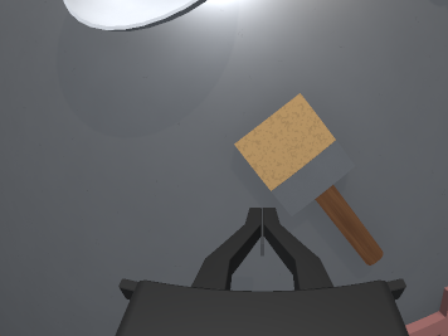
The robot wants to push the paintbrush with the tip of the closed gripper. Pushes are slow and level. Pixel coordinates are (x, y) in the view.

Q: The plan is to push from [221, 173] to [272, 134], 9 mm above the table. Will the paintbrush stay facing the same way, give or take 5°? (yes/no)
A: no
